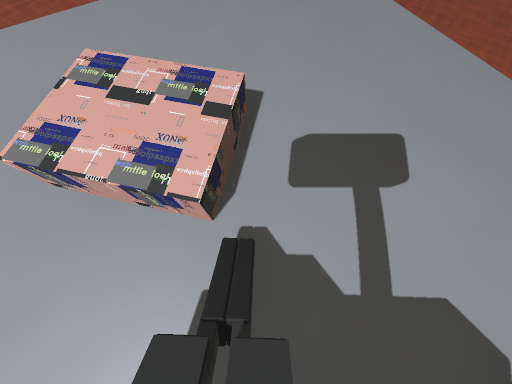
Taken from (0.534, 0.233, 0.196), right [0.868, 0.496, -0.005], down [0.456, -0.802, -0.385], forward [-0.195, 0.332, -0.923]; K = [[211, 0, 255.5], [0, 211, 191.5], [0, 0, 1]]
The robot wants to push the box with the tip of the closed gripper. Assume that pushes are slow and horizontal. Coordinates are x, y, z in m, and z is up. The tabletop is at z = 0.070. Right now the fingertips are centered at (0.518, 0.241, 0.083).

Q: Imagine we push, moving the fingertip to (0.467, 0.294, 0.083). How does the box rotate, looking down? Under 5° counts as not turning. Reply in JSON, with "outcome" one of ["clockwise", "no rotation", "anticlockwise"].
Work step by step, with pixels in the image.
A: The push goes from (238, 249) to (213, 136).
In the image, it goes mostly up.
The center of mass is at (146, 130). Projected to the push's height, it's at (148, 134).
The push's line passes right of the center of mass.
Pushing up, right of the center of mass, turns it counterclockwise.
Answer: {"outcome": "anticlockwise"}

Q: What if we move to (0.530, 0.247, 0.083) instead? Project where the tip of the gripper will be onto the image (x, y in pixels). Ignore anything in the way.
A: (263, 248)
